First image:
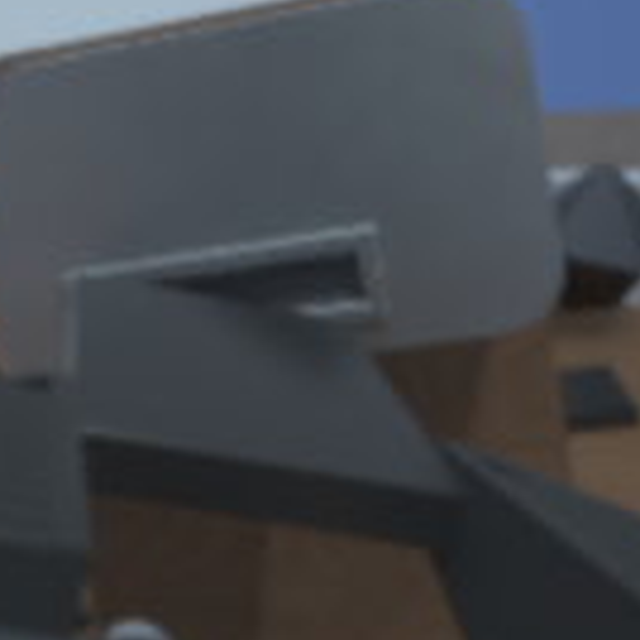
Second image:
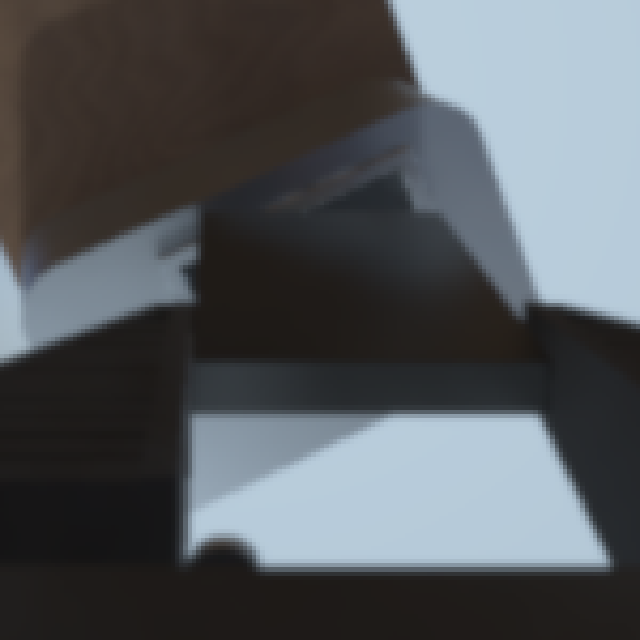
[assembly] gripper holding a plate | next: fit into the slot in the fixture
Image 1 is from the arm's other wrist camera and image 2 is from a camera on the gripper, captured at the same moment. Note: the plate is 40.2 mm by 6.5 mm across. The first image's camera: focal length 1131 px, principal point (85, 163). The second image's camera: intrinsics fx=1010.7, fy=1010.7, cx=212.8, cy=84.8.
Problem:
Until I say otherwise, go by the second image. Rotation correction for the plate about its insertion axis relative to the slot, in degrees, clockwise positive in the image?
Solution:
-22.0

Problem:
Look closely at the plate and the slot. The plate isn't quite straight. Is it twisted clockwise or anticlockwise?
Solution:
clockwise

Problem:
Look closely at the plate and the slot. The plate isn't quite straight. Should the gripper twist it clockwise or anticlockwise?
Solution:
anticlockwise

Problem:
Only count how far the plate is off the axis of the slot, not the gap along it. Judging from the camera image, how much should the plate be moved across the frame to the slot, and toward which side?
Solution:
2 mm toward the left

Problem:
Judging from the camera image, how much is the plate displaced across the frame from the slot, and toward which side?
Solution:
2 mm toward the right

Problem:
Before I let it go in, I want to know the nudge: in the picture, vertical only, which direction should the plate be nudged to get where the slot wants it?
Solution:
Down

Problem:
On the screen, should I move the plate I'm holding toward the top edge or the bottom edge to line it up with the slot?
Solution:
bottom

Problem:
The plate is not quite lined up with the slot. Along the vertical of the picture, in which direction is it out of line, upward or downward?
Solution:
Upward

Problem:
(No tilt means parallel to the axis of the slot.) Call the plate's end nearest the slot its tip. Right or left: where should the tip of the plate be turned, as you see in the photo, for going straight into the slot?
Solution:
left

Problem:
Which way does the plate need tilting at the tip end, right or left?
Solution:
Left

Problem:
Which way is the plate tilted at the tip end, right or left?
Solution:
Right
